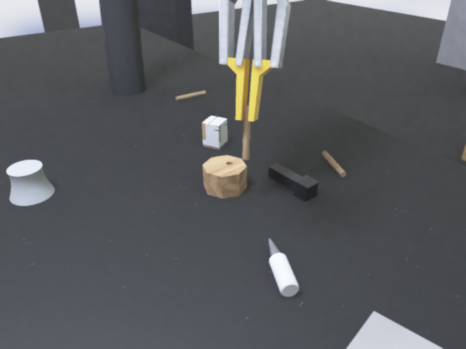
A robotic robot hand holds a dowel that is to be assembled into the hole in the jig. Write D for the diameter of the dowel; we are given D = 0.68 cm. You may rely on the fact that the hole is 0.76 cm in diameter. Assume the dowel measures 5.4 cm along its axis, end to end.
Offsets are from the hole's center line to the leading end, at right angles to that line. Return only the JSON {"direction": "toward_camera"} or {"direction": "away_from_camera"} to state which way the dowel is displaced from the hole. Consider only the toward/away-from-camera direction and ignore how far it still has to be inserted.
{"direction": "toward_camera"}
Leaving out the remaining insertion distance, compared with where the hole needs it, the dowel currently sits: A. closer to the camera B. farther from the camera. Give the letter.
A
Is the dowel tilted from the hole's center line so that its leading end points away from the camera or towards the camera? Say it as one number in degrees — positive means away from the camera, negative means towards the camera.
-6
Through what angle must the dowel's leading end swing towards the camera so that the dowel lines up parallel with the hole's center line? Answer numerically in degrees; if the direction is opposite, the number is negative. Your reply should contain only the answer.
-6
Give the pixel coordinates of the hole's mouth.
(229, 163)
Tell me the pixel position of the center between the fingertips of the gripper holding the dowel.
(246, 119)
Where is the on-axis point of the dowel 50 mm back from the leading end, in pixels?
(247, 110)
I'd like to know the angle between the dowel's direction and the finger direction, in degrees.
11°
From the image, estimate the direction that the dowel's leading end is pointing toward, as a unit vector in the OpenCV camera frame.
[-0.01, 0.91, 0.42]
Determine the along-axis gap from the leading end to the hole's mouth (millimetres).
22.1 mm
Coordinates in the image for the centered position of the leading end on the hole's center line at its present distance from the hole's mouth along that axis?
(229, 144)
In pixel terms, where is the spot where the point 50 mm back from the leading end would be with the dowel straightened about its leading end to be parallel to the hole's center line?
(246, 111)
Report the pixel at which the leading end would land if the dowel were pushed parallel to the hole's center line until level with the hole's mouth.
(245, 177)
